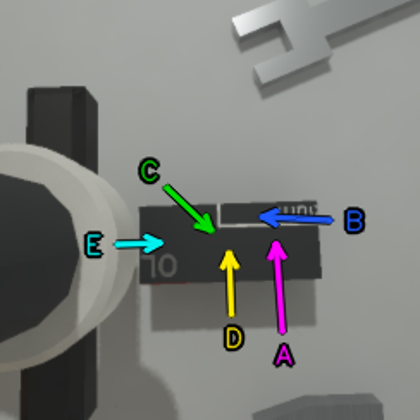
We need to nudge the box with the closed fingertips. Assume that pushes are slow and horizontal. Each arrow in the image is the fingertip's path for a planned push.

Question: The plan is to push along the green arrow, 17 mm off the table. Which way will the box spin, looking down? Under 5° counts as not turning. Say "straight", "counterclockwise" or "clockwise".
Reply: counterclockwise
